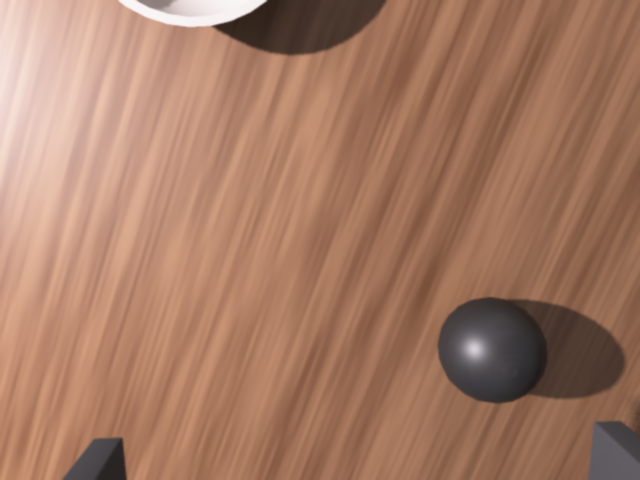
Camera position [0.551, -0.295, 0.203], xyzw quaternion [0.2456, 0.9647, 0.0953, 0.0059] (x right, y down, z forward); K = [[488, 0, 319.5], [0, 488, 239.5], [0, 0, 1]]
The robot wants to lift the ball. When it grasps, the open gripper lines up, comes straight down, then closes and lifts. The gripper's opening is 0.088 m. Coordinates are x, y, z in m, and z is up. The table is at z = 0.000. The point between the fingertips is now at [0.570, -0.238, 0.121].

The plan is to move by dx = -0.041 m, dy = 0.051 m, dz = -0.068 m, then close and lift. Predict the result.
The fingers miss it, and close on air.

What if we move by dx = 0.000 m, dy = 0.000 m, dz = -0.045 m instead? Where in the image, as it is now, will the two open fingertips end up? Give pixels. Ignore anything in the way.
[183, 367] and [498, 358]

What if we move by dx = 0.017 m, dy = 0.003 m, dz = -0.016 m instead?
[94, 473] and [488, 459]
